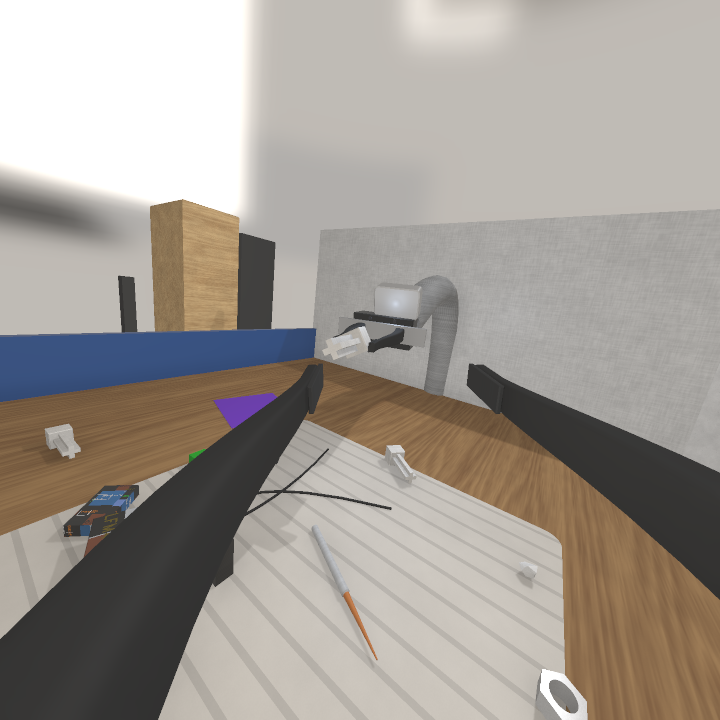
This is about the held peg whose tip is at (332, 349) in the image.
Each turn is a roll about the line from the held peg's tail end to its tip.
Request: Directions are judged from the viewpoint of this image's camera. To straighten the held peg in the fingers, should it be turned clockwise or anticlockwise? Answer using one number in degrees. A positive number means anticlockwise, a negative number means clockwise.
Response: -31
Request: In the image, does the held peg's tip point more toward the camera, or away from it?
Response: toward
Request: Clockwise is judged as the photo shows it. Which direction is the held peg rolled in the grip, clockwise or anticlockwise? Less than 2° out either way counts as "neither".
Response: anticlockwise
